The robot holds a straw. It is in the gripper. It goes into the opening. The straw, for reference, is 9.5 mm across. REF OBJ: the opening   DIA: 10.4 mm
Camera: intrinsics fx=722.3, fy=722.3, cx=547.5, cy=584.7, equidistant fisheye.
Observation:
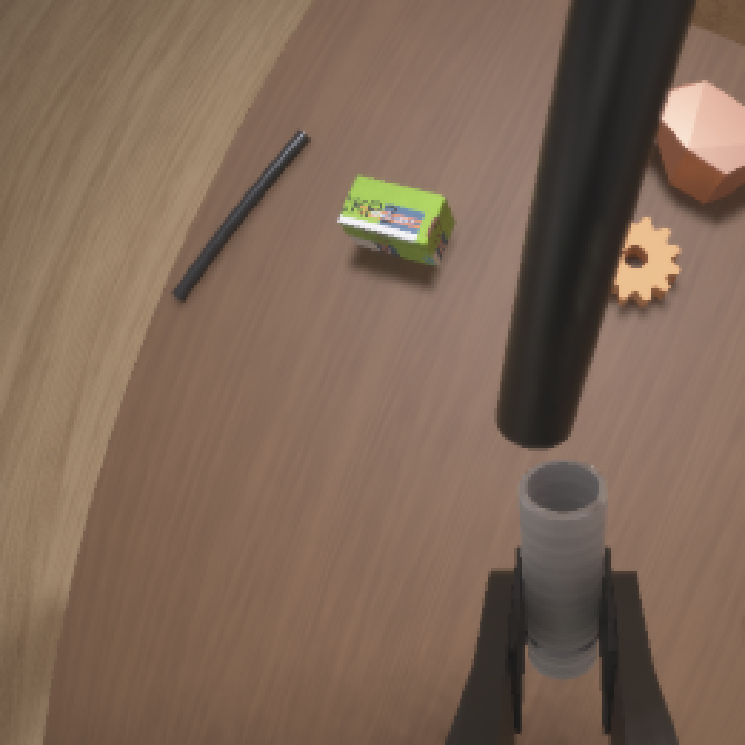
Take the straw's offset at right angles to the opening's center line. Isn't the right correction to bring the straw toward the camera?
No
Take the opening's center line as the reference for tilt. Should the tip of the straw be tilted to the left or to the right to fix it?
The tip should be tilted to the right.
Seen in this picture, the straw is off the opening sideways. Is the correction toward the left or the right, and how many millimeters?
Toward the right, 4 mm
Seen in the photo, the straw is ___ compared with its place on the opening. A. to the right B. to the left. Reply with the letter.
B
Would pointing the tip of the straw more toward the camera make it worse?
No
